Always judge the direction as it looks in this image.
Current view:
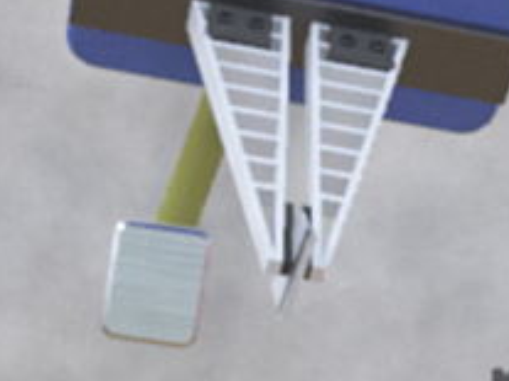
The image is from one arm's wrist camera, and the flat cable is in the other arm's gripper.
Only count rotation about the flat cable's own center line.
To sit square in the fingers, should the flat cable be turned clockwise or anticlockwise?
anticlockwise
